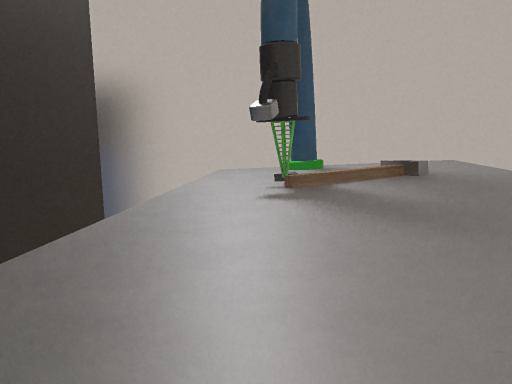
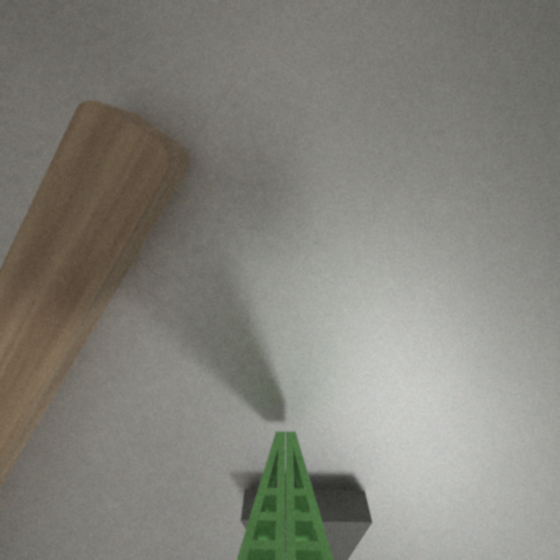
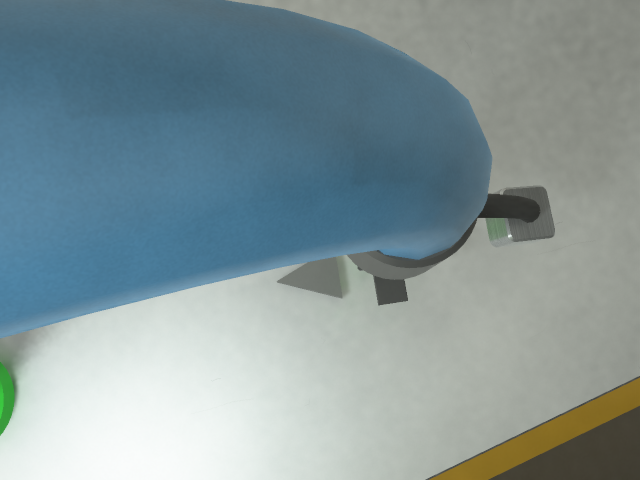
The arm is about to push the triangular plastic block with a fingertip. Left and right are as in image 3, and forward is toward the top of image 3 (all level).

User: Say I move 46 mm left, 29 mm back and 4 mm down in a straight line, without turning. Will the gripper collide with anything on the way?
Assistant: Yes
